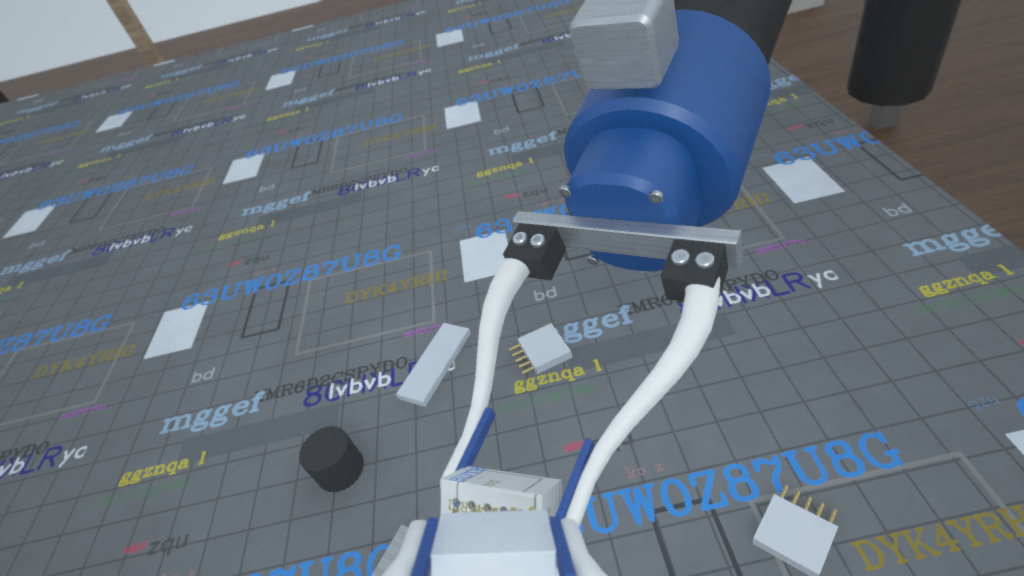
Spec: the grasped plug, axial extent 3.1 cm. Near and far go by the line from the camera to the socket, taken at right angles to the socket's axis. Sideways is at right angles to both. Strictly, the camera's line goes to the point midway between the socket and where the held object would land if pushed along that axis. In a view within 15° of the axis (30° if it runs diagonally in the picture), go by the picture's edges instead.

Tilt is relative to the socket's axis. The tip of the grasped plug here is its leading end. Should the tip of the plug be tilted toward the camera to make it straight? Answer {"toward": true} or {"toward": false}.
{"toward": true}
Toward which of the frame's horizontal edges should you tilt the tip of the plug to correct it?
Toward the bottom edge
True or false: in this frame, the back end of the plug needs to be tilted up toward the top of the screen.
True
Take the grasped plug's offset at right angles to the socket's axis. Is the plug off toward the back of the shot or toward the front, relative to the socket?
Toward the front
